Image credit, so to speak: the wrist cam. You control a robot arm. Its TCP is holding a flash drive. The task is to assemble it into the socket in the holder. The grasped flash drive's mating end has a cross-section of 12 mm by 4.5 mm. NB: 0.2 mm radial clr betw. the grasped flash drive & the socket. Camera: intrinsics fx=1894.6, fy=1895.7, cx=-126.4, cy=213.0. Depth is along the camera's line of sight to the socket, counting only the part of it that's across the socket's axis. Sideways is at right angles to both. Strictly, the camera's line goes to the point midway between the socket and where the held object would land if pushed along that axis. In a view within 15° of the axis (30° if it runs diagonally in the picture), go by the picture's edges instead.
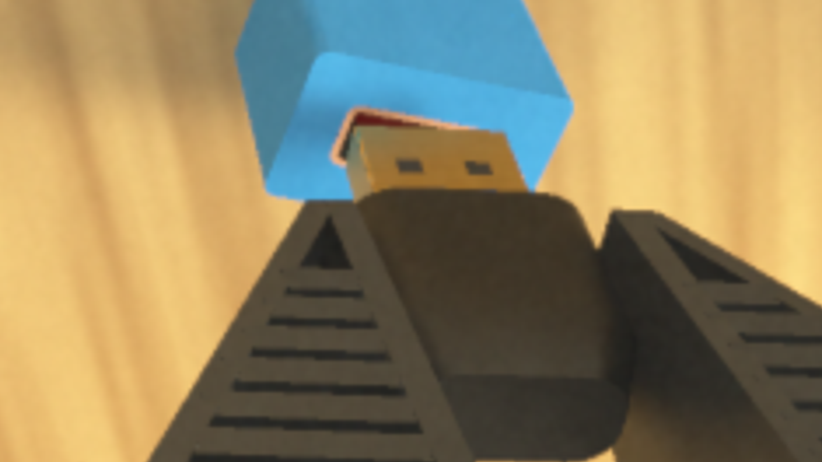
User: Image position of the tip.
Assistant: (424, 150)
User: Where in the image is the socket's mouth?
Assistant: (416, 148)
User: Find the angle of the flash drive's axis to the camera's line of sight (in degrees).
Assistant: 36
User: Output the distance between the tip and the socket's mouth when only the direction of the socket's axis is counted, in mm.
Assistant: 4.5
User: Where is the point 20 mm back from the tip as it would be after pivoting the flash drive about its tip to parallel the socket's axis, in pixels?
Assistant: (479, 306)
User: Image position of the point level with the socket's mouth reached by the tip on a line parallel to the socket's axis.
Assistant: (413, 119)
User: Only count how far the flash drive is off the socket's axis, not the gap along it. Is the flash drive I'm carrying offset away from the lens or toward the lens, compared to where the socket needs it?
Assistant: It's offset toward the lens.
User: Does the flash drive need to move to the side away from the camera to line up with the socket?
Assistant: Yes
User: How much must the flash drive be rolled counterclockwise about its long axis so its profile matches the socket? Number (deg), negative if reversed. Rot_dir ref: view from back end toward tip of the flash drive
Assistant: -11
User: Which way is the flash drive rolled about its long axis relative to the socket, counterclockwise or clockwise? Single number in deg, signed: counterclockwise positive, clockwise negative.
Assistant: +11
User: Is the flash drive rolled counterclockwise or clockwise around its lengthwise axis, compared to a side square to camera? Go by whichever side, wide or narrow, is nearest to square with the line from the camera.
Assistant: clockwise
